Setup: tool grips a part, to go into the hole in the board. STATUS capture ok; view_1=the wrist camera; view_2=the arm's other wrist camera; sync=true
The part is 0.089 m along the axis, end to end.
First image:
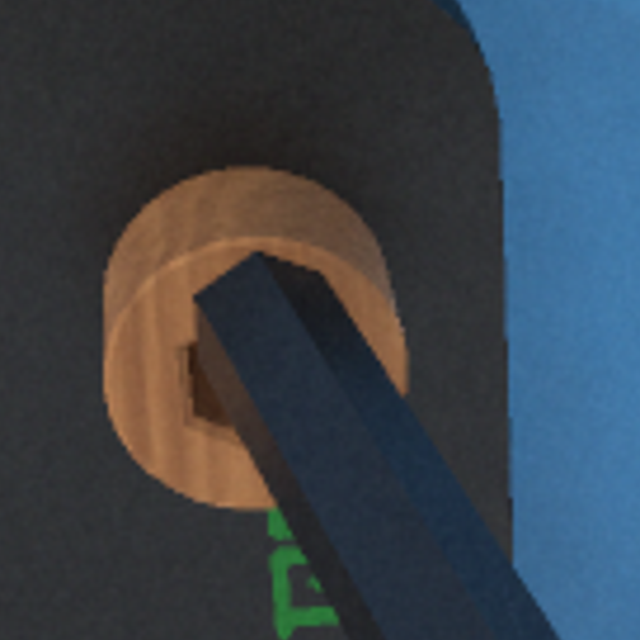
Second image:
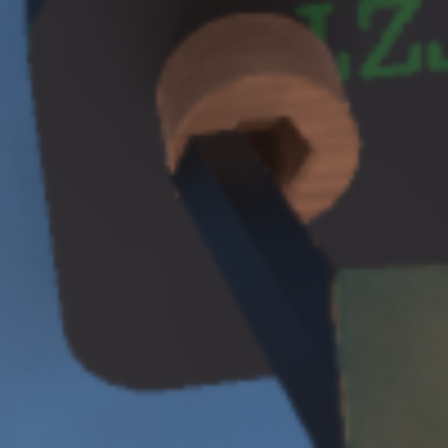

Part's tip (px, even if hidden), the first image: (257,312)
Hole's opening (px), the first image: (258,379)
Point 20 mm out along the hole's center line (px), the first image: (276,526)
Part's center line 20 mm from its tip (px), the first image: (354,475)
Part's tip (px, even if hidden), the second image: (215,168)
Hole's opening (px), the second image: (265,158)
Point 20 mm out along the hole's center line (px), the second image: (297,278)
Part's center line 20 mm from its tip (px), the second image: (263,246)
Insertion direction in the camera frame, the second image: [-0.08, -0.57, 0.82]
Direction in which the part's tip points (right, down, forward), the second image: [-0.17, -0.36, 0.92]
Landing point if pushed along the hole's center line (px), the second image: (214,161)
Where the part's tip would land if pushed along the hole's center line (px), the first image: (256,305)
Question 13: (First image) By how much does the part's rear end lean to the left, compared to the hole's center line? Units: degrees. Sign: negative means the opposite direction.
-13
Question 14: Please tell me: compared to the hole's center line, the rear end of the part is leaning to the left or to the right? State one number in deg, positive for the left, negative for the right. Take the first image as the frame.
-13
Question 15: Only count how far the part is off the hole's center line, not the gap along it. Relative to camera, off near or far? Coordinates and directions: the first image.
Near
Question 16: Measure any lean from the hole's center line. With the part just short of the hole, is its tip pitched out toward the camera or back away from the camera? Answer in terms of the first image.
Out toward the camera
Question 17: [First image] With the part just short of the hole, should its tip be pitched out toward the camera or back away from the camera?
Back away from the camera
